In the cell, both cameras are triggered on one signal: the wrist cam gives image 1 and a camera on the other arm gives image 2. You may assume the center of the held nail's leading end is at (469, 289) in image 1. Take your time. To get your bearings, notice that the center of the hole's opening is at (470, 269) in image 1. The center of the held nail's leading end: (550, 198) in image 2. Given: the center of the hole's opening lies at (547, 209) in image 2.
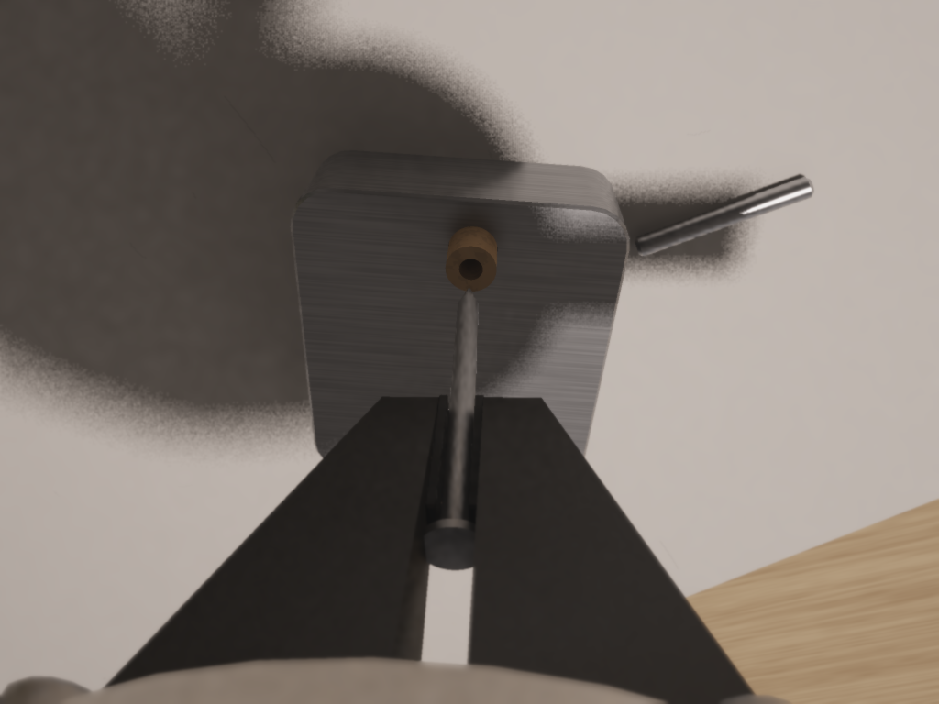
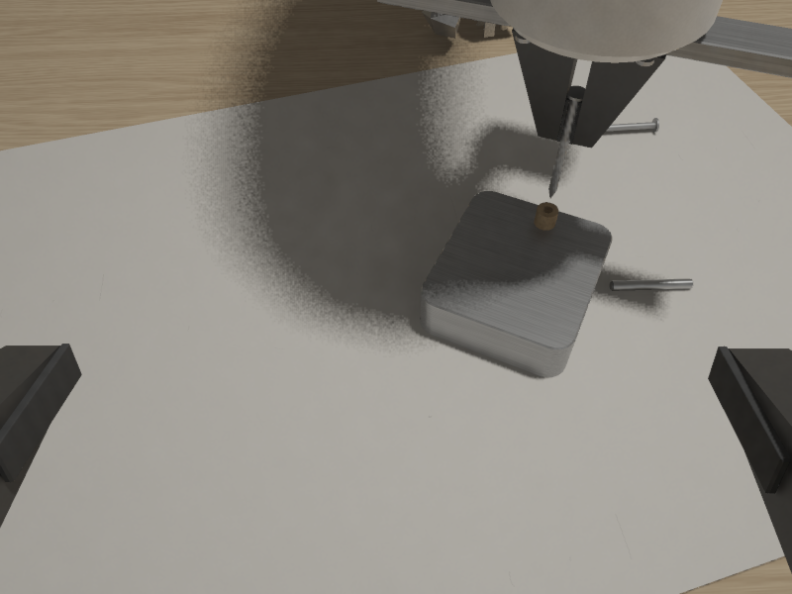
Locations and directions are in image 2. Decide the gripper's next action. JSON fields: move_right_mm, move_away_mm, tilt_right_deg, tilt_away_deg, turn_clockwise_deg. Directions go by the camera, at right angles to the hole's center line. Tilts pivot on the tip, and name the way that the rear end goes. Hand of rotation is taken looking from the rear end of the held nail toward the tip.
{"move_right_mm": 0.0, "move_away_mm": 0.1, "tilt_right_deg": -1, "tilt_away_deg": 2, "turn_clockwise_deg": 0}
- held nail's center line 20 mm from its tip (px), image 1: (464, 367)
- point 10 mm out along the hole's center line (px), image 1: (468, 300)
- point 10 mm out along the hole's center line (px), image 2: (552, 191)
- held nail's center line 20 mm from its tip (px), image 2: (560, 159)
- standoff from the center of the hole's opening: 6.3 mm
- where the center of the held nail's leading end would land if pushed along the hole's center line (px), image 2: (547, 209)
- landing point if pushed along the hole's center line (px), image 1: (470, 269)
